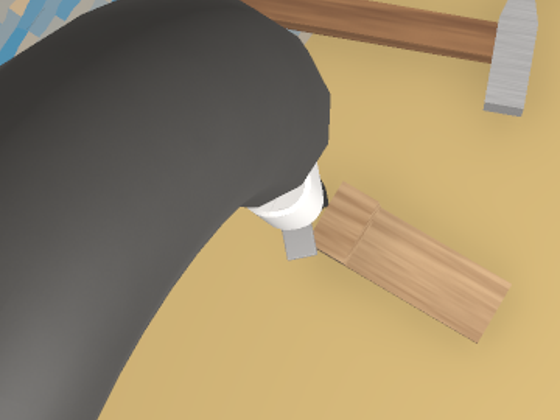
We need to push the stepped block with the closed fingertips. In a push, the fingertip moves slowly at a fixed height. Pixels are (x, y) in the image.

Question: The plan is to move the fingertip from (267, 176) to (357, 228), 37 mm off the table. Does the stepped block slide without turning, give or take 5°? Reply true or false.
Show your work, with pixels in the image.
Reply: In the image, it goes mostly right.
The center of mass is at (394, 254).
The push's line passes through the center of mass.
Pushing right, through the center of mass, slides it with almost no turn.
Answer: true
